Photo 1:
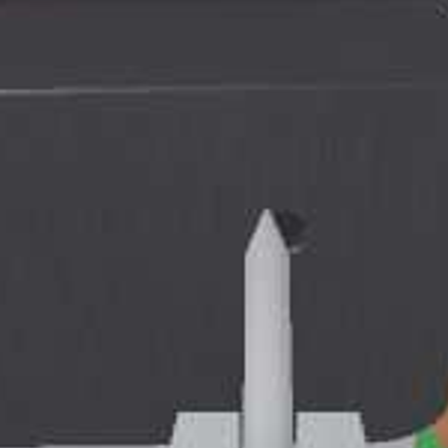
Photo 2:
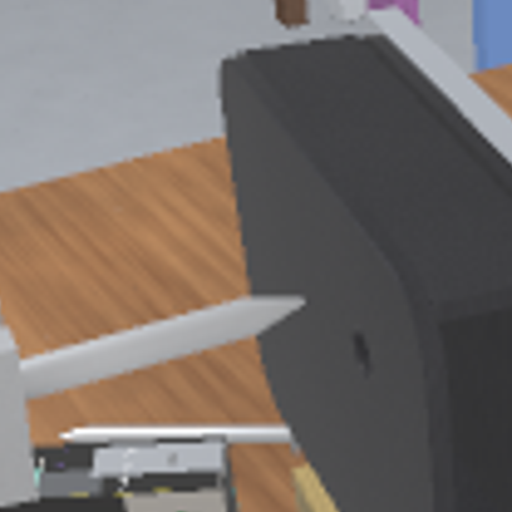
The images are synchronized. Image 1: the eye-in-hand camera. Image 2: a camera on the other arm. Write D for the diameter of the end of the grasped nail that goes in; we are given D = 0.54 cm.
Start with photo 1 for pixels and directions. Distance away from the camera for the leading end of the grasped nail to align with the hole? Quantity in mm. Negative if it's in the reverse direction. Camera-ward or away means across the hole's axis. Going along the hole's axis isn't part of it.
9.5
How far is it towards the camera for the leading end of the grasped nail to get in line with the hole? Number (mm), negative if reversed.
-9.5
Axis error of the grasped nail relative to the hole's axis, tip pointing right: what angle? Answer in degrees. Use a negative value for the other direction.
0
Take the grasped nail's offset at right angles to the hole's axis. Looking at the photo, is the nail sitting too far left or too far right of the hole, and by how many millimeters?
Too far left, 2.4 mm
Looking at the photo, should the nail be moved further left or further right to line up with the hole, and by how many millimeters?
Further right, 2.4 mm
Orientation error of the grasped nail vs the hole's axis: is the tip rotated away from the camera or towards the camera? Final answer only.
Towards
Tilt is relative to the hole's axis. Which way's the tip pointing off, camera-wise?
Toward the camera.
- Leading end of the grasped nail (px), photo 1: (266, 211)
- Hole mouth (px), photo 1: (284, 232)
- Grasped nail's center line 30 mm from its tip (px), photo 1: (268, 396)
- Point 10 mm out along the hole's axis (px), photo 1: (285, 281)
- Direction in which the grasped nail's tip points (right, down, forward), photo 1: [-0.01, -0.82, 0.57]
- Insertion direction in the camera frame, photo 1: [0.00, -0.78, 0.62]
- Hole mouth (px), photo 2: (362, 354)
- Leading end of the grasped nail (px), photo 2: (303, 301)
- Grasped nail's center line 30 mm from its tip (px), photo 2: (98, 359)
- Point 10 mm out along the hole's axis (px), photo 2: (298, 369)
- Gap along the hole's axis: 7.3 mm
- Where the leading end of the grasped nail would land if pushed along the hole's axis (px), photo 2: (351, 291)
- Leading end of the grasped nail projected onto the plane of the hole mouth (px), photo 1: (266, 176)
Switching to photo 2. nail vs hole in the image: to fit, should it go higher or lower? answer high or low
low
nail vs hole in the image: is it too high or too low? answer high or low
high
